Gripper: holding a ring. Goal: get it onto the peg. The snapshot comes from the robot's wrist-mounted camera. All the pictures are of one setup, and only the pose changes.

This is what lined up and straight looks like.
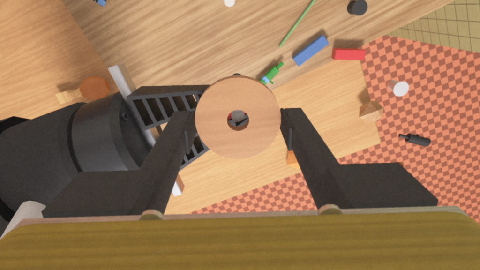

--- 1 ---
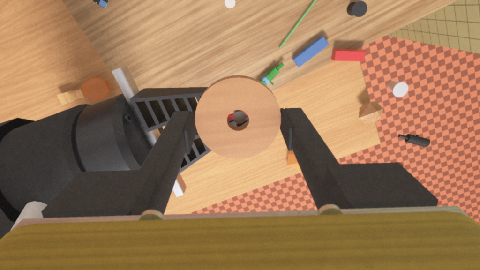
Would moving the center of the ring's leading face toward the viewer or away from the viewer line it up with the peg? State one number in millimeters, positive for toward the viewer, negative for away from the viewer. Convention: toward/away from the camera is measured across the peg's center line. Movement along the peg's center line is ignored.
-2
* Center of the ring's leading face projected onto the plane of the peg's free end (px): (237,114)

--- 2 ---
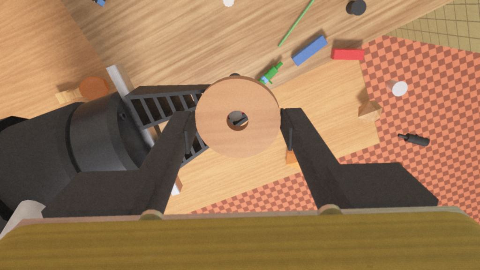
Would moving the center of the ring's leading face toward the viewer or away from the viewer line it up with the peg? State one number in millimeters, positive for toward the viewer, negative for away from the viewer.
0
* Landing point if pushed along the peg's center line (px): (238,114)

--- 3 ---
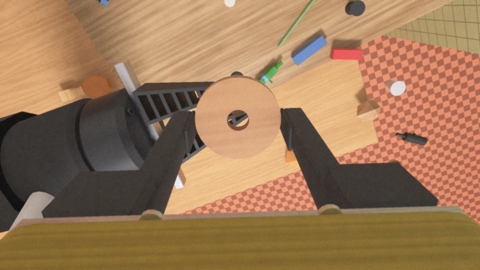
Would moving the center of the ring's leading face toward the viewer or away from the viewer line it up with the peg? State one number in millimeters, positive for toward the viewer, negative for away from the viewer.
0
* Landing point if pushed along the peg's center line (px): (237,110)

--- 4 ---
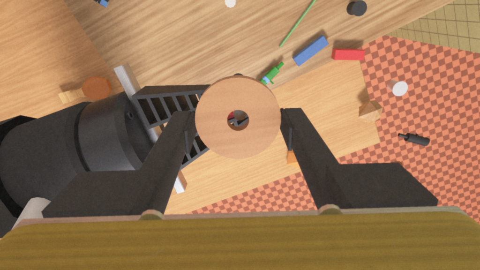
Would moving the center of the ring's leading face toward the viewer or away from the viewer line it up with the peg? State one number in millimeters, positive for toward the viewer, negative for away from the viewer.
-1
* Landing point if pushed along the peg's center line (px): (237,112)

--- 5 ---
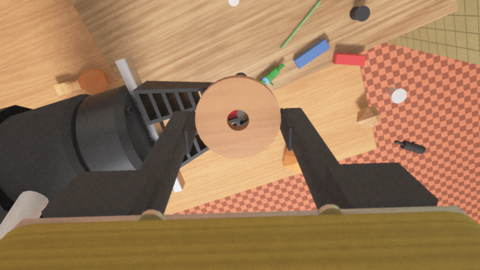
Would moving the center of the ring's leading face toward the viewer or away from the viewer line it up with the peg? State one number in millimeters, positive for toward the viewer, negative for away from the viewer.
0
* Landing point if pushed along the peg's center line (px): (237,114)
